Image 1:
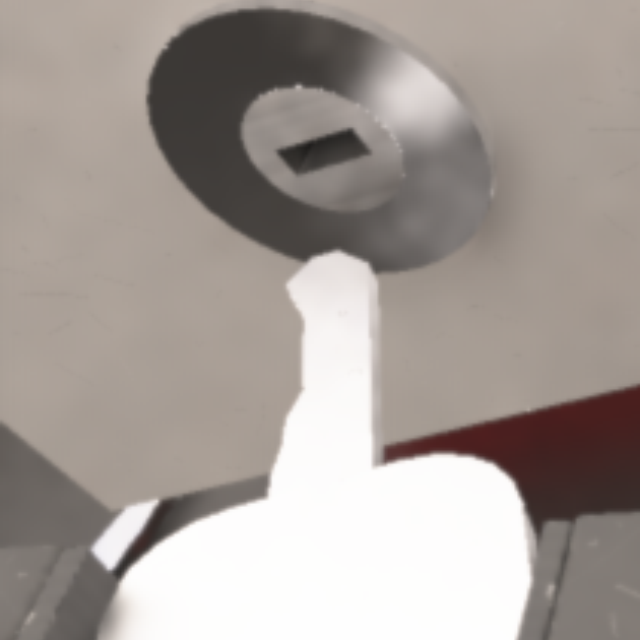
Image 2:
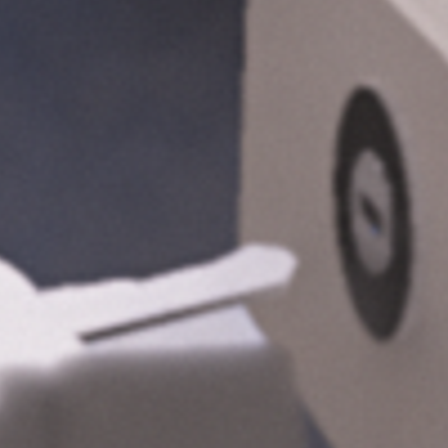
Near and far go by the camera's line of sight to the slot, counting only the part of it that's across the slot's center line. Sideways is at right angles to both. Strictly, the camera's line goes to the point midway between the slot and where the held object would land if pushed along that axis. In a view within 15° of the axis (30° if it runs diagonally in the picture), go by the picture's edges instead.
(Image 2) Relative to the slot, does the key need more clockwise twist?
No.
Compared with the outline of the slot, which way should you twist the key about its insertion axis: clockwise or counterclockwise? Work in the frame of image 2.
Twist it counterclockwise.
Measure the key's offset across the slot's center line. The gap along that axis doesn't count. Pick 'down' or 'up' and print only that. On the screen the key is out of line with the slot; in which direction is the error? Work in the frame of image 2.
down
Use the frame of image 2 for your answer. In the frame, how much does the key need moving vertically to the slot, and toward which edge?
5 mm, toward the top edge
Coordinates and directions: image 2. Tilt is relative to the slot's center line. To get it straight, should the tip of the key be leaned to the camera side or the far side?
Lean it 18° to the camera side.
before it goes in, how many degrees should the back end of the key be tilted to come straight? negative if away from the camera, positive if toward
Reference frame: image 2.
-18°
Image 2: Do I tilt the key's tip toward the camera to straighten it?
Yes.
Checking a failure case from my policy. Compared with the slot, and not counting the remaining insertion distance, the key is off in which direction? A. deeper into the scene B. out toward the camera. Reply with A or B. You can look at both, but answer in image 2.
A
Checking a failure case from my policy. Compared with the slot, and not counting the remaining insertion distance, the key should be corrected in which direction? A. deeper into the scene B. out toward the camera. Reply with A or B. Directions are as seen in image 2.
B
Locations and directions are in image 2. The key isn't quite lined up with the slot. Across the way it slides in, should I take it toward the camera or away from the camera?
toward
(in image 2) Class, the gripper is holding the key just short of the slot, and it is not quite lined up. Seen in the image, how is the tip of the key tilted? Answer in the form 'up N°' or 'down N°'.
up 7°
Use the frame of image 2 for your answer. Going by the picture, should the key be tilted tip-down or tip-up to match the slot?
tip-down
